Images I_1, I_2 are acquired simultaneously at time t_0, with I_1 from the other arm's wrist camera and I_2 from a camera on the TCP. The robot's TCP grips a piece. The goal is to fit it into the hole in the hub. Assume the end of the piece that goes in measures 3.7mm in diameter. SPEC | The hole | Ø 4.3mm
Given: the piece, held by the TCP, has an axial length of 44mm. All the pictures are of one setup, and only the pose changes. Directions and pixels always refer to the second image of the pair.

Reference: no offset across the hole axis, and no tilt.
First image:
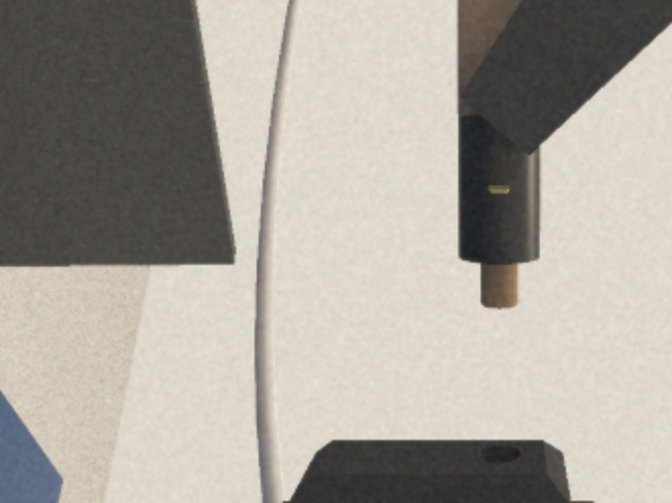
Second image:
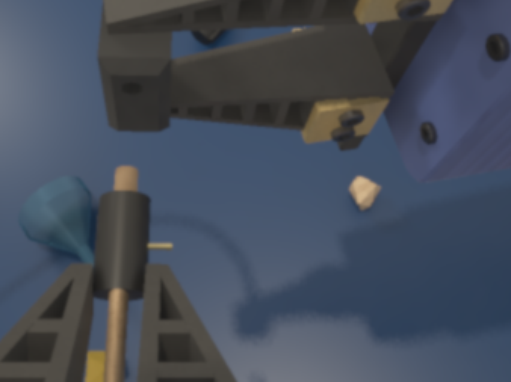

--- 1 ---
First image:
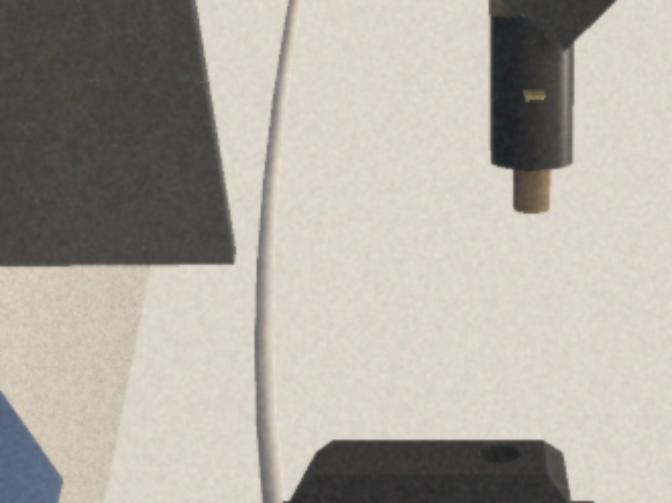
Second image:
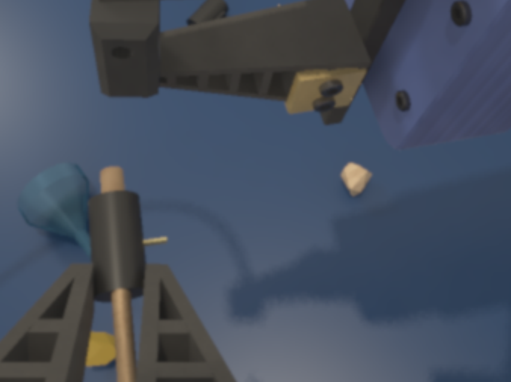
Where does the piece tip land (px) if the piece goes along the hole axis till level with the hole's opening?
[121, 43]

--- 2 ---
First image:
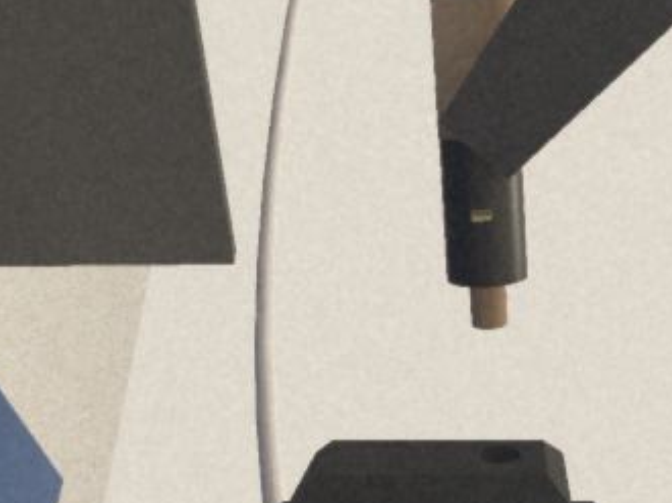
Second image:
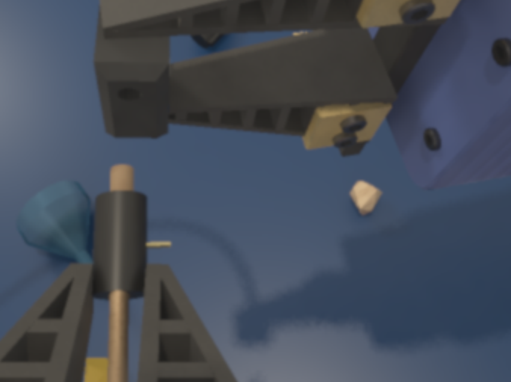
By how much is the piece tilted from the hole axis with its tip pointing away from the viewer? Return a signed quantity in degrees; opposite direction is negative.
-3
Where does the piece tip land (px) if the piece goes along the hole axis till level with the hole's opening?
[127, 97]
